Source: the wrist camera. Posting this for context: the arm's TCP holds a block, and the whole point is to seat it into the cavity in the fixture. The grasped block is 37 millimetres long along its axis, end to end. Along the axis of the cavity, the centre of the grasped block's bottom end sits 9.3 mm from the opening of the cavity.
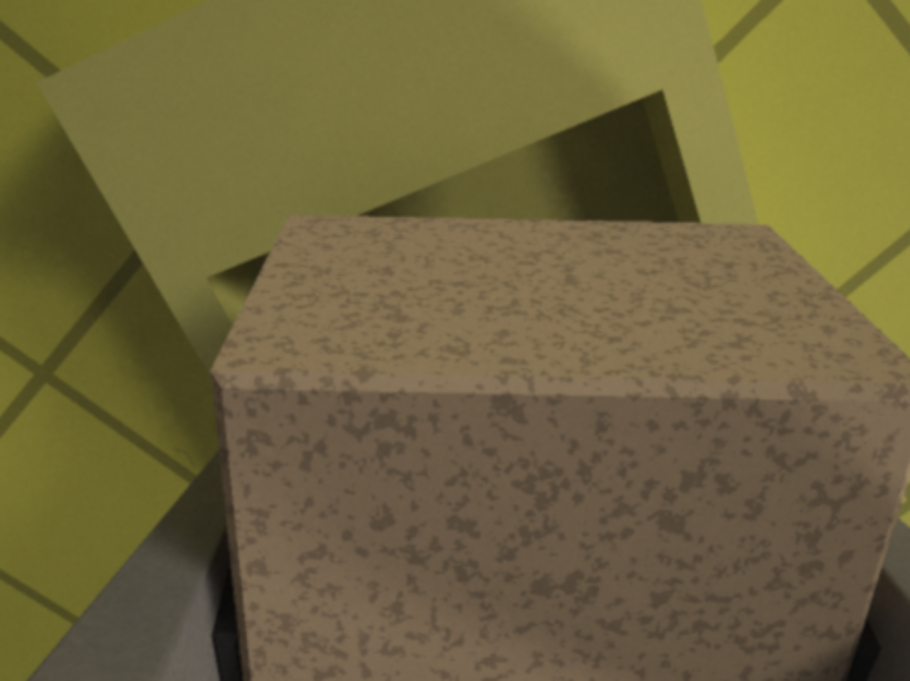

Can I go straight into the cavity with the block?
Not yet. Roll the block 24° anticlockwise, as seen from its tail end. Then guide it straight in.
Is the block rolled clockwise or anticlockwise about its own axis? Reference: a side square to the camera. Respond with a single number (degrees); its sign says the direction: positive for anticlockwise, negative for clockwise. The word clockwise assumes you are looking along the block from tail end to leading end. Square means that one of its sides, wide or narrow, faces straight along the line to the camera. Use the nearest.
-11
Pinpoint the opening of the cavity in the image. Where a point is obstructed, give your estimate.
[508, 390]
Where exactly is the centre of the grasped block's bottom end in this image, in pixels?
[513, 423]
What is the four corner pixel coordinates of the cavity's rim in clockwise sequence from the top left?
[206, 277], [662, 89], [778, 491], [395, 613]
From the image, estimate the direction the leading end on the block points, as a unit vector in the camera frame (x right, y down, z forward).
[0.01, -0.47, 0.88]
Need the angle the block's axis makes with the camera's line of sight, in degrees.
30
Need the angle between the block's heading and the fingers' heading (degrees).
7
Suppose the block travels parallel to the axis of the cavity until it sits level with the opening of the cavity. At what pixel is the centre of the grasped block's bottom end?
[507, 386]
